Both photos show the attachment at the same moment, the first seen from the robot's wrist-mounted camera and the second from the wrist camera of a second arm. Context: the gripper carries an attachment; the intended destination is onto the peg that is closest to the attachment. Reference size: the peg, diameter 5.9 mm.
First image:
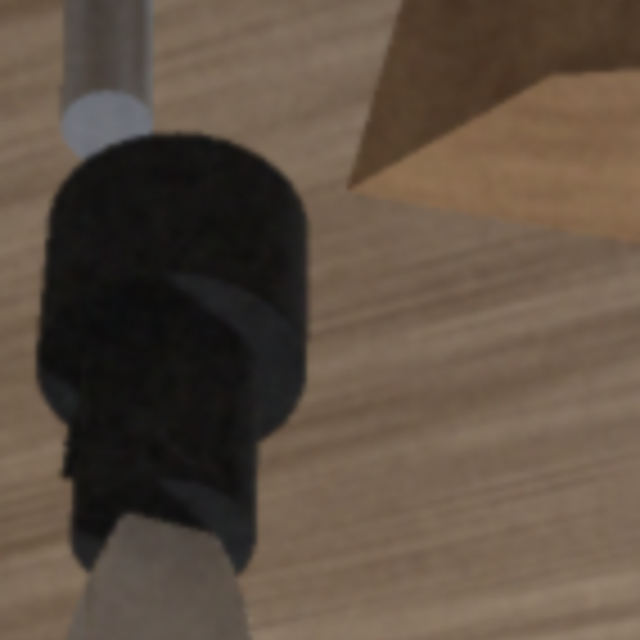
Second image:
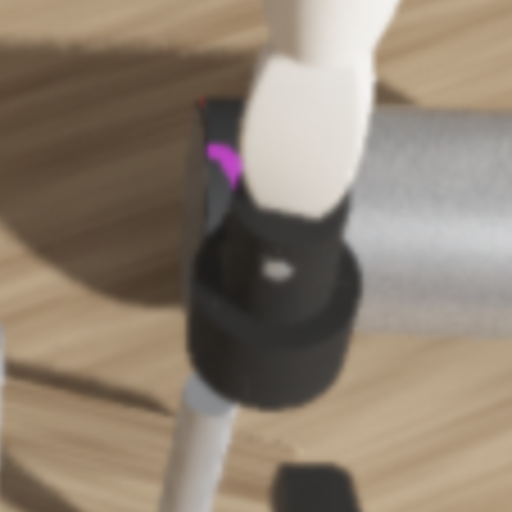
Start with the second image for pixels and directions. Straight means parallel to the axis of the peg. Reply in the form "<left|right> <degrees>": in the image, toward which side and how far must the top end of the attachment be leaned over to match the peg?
right 3
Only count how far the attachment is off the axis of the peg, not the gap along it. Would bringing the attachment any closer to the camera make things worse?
No
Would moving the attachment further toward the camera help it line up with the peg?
Yes
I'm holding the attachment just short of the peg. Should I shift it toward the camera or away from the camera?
I should shift it toward the camera.
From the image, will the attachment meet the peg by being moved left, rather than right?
Yes
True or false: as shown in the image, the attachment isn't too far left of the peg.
True
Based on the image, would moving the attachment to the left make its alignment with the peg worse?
No
